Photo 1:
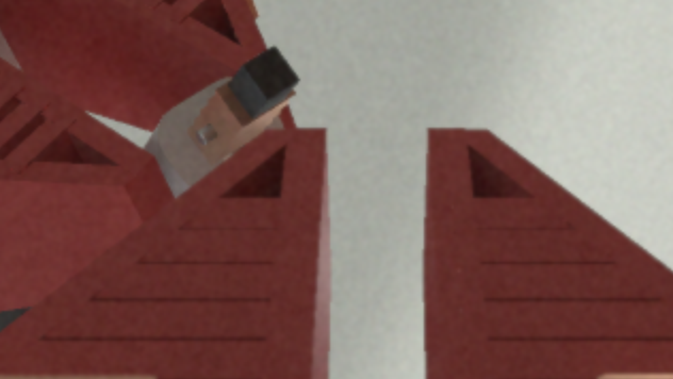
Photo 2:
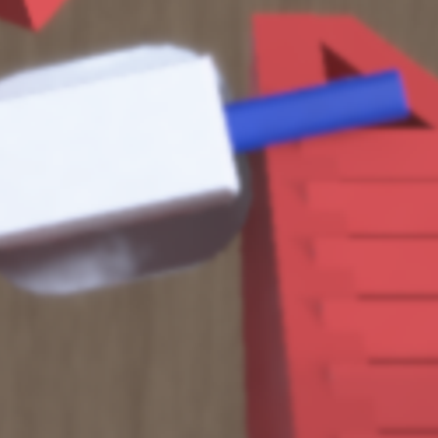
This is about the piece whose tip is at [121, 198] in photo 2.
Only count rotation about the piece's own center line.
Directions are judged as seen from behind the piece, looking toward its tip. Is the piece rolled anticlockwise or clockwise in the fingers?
anticlockwise
